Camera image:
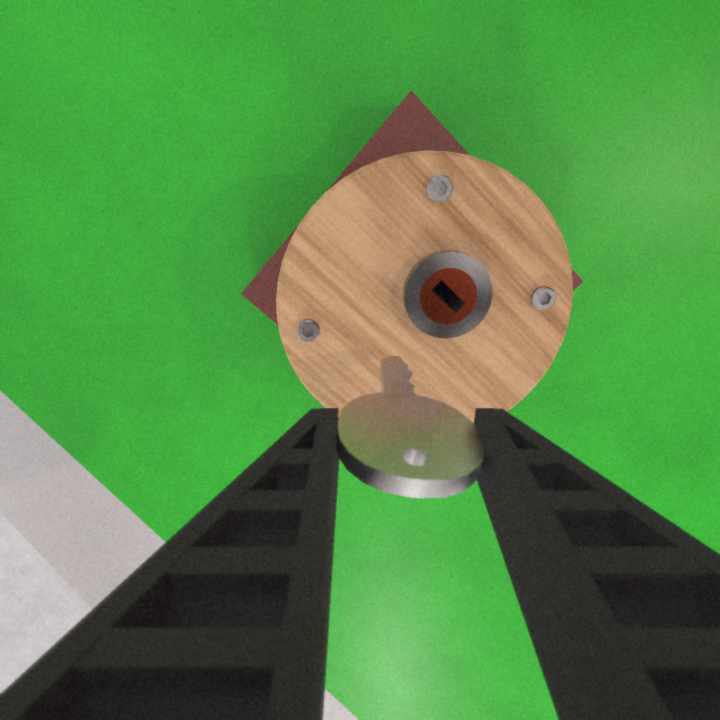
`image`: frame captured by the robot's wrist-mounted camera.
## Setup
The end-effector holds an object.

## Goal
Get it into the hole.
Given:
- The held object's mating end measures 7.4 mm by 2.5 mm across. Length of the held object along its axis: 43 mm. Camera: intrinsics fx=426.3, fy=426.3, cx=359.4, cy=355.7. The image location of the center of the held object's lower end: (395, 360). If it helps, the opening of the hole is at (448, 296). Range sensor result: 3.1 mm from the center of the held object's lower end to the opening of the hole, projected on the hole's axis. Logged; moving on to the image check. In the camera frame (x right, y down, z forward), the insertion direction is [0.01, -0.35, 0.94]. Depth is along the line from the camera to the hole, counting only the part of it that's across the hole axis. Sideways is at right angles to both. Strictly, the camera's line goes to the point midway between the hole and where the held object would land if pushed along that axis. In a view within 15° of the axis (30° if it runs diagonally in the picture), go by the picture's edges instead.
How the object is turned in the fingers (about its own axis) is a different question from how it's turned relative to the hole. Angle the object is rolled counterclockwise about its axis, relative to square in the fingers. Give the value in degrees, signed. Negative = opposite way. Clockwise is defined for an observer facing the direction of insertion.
-7

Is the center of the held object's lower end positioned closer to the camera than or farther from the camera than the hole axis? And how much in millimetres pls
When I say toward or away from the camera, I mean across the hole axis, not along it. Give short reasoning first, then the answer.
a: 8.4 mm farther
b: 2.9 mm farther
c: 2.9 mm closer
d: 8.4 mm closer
Tip at (395, 360), hole at (448, 296)
Gap along the axis ≈ 3.1 mm
Pushed straight in, it lands at (394, 356)
Its miss has a component of 33.3 px farther from the camera
Scale that way ≈ 3.95 px/mm
Offset = 33.3 / 3.95 = 8.4 mm
=> a

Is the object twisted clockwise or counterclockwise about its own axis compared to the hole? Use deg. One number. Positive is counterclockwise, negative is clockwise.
+36

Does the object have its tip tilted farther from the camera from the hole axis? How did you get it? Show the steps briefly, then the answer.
If it were straight, the object would be seen about 22° from end-on
It's seen about 26° from end-on
Its tail end leans 26 - 22 = 4° farther from the camera, so its tip points closer to the camera
=> No
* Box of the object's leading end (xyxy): [389, 355, 400, 365]
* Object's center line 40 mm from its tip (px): (414, 472)
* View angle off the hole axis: 17°
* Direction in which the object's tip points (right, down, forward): [0.00, -0.42, 0.91]
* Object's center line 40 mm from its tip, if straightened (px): (412, 455)
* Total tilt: 5°
